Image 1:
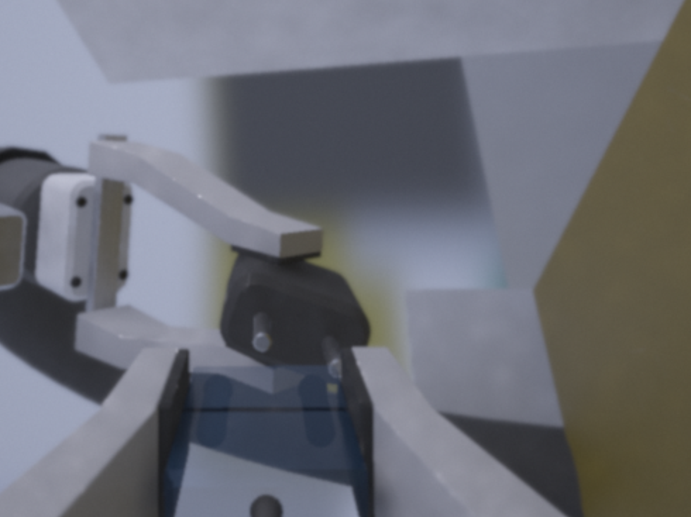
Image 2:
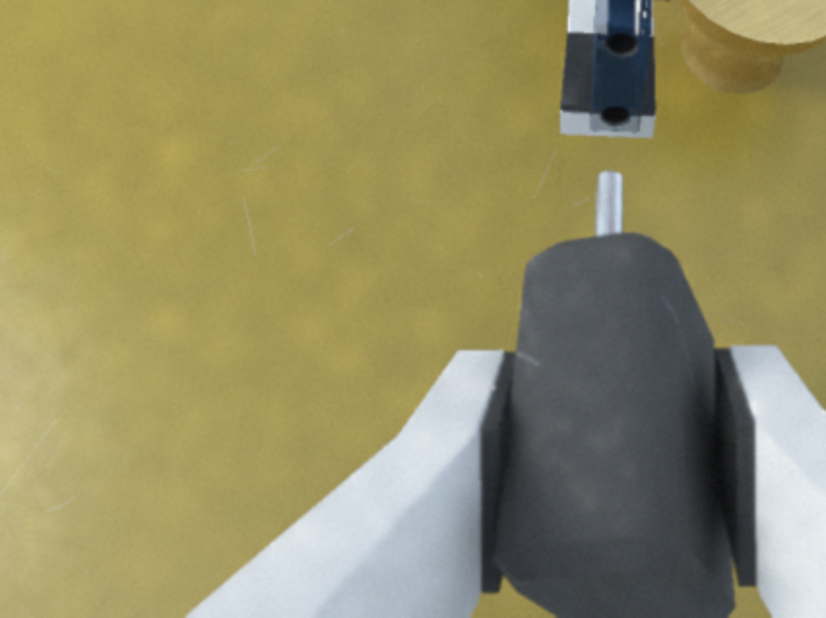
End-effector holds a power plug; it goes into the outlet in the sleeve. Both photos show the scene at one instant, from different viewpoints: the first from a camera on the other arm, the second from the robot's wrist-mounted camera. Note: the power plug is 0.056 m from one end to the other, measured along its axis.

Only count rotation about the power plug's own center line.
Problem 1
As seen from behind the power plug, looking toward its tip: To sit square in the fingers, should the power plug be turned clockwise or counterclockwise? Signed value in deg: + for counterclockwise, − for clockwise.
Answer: -16

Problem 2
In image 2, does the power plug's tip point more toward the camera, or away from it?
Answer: away

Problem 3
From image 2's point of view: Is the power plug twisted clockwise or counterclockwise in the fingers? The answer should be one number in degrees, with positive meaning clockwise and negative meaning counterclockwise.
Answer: -16

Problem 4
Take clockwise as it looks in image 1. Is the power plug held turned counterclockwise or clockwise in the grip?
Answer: clockwise
